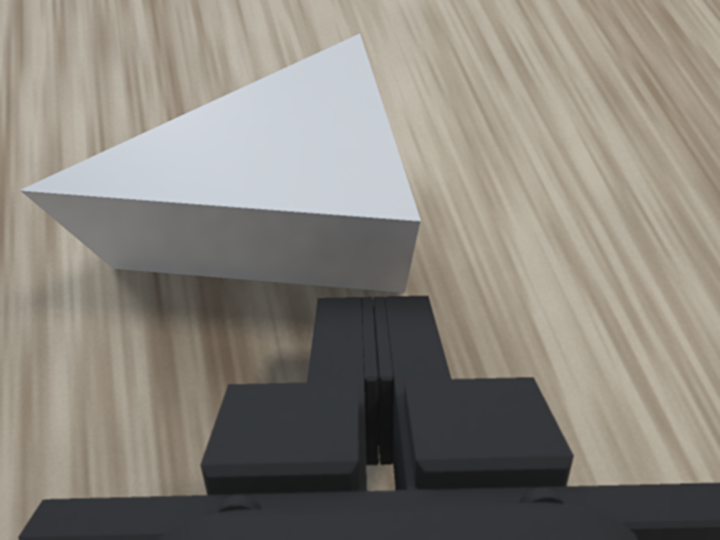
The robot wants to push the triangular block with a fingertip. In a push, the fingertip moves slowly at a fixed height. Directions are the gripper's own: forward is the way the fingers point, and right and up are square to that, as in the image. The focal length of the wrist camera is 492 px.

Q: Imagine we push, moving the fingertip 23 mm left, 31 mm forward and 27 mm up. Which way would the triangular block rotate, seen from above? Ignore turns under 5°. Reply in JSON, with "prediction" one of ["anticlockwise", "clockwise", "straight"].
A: {"prediction": "anticlockwise"}

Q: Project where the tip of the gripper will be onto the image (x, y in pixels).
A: [279, 183]
